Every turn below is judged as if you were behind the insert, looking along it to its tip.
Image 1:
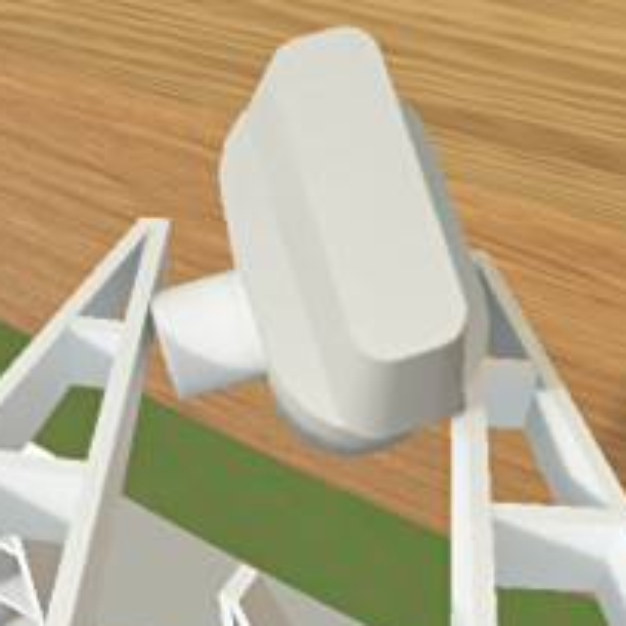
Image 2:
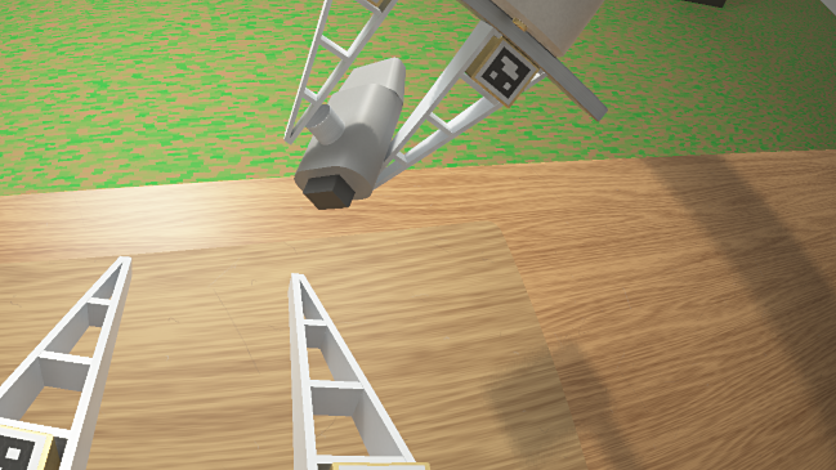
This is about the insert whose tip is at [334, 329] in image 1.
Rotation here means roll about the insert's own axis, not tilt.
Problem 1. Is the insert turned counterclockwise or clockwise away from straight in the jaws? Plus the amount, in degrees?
counterclockwise, 22.6°
